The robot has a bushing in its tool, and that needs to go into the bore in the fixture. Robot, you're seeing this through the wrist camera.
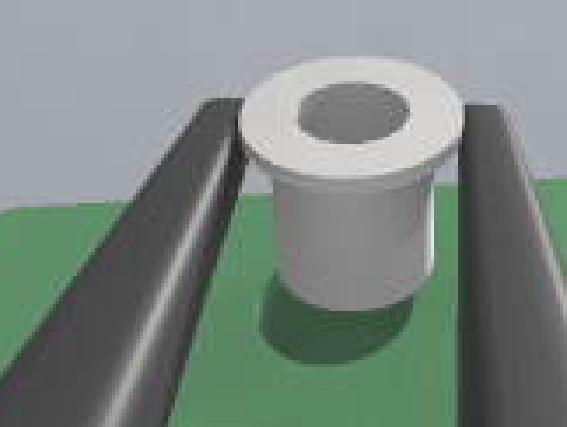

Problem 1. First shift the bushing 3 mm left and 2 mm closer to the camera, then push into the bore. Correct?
No. Swing the bushing's rear end 5.1° left and 3.7° closer to the camera, pivoting on its leading end. Then make that move, and push it straight in.
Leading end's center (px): [355, 256]
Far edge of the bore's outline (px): [328, 245]
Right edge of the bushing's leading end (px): [432, 248]
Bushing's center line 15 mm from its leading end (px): [352, 151]
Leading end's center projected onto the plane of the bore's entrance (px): [359, 286]
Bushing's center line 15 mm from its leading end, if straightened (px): [342, 157]
